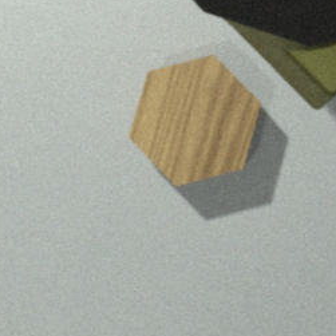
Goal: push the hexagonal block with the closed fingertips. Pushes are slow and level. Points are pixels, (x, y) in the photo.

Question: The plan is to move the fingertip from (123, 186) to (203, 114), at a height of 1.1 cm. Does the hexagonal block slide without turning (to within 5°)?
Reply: Yes
